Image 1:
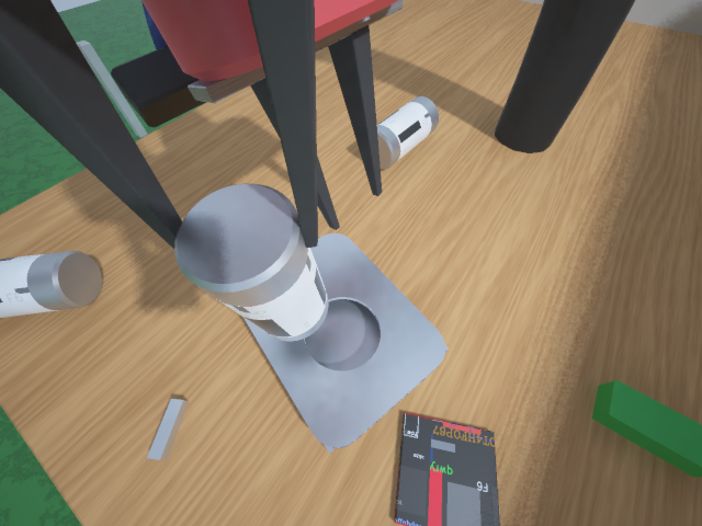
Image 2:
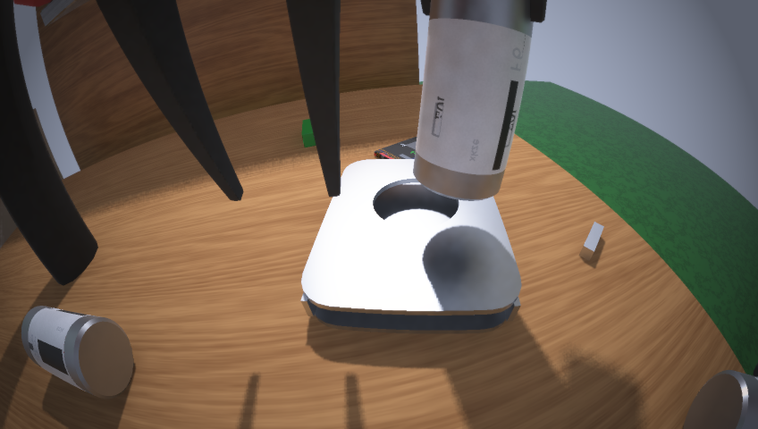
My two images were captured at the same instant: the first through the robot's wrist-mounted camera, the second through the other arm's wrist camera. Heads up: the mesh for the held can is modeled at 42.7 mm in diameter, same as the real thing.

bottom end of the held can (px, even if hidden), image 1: (293, 306)
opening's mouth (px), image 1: (342, 331)
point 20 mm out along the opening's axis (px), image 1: (341, 319)
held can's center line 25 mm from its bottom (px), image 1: (283, 292)
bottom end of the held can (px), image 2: (456, 180)
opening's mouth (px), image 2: (415, 200)
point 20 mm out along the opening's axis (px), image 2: (415, 171)
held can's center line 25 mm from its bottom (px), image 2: (465, 130)
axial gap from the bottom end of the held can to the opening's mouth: 27.2 mm
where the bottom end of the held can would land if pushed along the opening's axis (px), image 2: (451, 224)
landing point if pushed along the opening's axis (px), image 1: (300, 323)

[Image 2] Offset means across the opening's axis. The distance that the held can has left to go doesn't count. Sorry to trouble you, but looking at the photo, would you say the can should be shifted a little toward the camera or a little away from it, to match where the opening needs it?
away

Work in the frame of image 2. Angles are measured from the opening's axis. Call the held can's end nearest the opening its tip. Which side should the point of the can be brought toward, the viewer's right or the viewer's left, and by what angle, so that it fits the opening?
The viewer's right, 7°

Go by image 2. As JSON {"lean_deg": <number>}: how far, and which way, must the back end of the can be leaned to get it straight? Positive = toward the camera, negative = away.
{"lean_deg": 6}

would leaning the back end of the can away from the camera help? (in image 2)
no

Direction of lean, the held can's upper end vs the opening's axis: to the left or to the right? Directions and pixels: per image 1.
left

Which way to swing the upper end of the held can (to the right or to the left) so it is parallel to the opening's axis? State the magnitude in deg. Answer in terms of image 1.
right, 5 degrees
